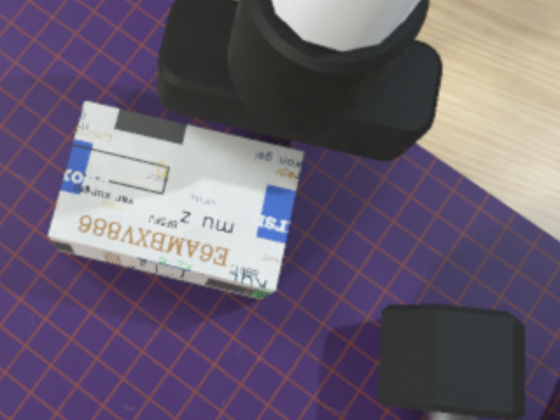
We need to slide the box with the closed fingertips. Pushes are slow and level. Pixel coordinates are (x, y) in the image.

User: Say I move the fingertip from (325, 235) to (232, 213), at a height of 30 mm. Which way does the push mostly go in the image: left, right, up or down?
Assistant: left

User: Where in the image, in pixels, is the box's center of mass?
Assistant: (176, 203)

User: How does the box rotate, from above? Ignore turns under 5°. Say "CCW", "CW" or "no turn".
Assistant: no turn
